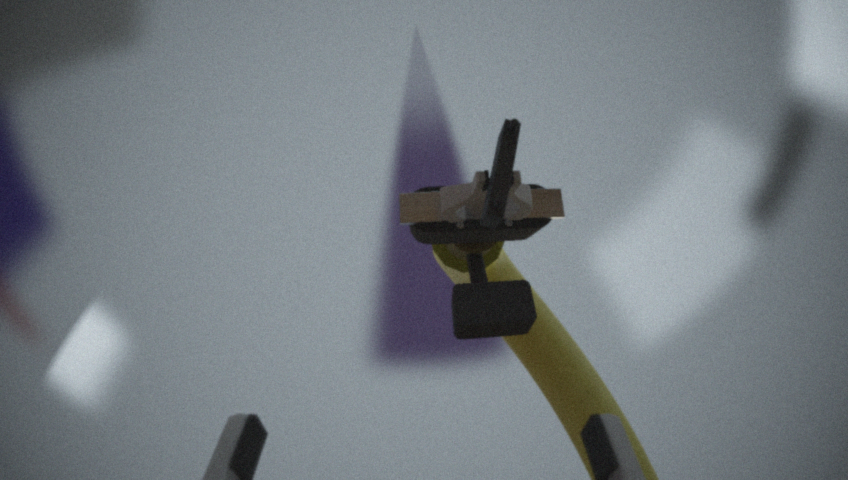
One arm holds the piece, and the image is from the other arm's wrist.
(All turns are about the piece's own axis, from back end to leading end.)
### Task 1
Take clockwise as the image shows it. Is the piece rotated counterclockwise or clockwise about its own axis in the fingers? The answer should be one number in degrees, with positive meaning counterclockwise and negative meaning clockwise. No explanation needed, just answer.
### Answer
-17
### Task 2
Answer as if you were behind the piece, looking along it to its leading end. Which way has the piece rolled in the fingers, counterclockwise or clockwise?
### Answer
Counterclockwise
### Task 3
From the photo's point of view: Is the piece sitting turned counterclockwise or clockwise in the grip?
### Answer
Clockwise
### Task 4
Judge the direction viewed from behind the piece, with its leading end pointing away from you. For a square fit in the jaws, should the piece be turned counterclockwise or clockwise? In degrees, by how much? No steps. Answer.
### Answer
17 degrees clockwise
